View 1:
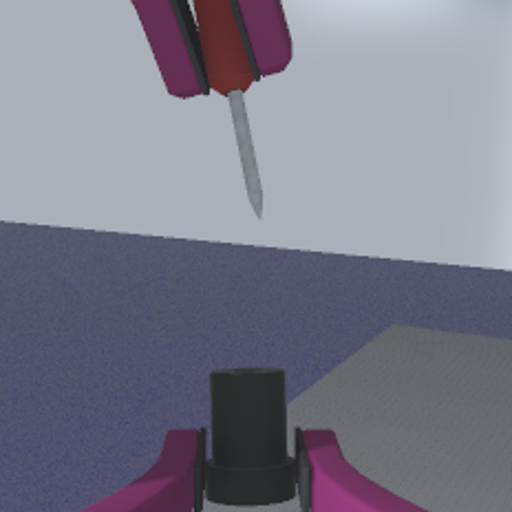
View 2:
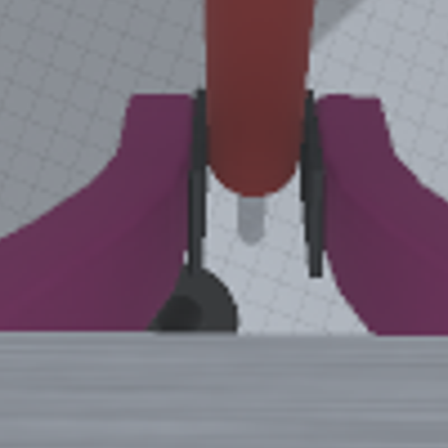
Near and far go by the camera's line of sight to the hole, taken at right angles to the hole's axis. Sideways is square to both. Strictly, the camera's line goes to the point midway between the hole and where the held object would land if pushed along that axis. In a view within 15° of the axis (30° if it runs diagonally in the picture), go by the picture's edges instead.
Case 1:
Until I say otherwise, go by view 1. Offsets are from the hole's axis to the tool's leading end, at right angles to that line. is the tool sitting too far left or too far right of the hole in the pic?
too far right
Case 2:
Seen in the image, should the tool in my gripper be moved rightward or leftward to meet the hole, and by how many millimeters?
Leftward, 3 mm
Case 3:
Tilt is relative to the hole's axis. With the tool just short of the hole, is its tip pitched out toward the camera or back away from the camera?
Out toward the camera
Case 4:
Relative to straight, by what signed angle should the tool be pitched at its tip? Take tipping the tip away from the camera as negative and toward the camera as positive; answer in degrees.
-3°
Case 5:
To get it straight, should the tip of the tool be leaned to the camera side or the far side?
Lean it 3° to the far side.
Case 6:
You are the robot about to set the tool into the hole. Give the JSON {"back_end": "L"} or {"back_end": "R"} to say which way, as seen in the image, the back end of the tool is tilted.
{"back_end": "L"}
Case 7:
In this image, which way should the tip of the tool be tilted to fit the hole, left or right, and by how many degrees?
Left, 10 degrees
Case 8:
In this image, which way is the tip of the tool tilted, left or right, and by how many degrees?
Right, 10 degrees
